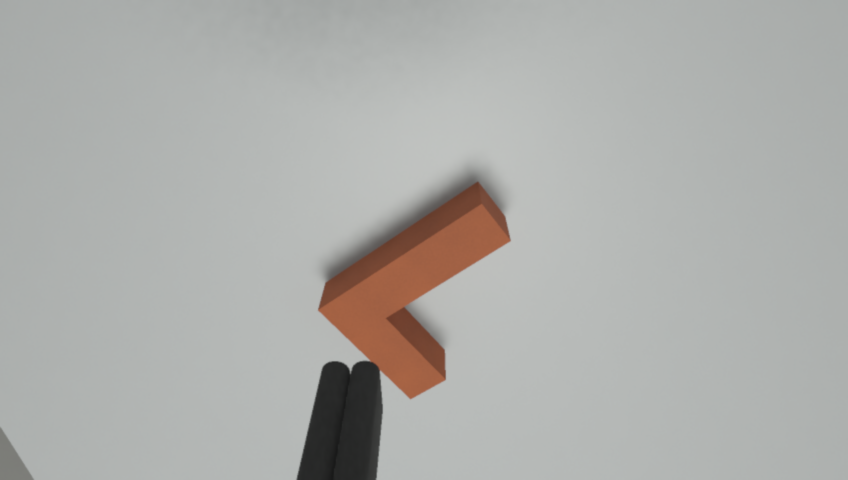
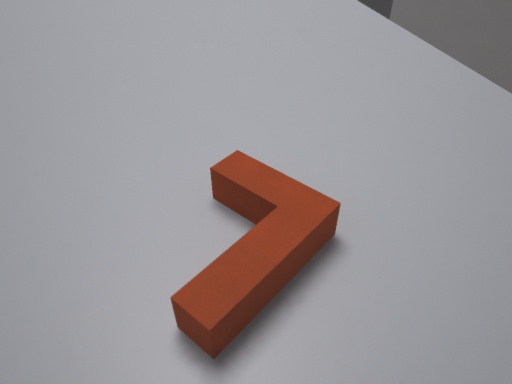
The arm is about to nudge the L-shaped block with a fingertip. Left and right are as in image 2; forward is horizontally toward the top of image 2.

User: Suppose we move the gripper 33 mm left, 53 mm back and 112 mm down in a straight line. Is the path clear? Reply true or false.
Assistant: true
